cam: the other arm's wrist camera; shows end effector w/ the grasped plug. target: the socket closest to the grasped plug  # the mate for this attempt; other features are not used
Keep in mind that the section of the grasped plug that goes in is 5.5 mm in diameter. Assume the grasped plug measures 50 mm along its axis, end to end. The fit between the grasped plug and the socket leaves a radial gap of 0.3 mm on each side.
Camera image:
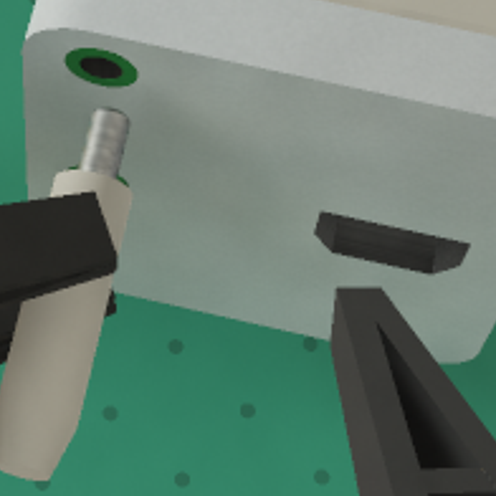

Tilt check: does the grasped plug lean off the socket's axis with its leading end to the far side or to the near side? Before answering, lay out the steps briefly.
If it were straight, the grasped plug would be seen about 63° from end-on
It's seen about 66° from end-on
Its back end leans 66 - 63 = 3° to the far side, so its leading end points to the near side
Final answer: Near side
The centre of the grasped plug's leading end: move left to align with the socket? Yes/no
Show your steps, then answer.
Leading end at (112, 113), socket at (101, 67)
Gap along the axis ≈ 6.5 mm
Pushed straight in, it lands at (123, 72)
Its miss has a component of 22.4 px right
Scale that way ≈ 7.31 px/mm
Offset = 22.4 / 7.31 = 3.1 mm
Final answer: Yes
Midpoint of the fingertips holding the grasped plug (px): (105, 253)
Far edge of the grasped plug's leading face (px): (110, 119)
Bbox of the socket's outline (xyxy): [80, 56, 122, 78]
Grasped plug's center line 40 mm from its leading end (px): (41, 395)
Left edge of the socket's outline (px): (80, 62)
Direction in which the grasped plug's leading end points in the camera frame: [0.23, -0.87, 0.43]
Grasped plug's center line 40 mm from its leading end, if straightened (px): (40, 390)
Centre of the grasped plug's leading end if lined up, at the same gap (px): (90, 108)
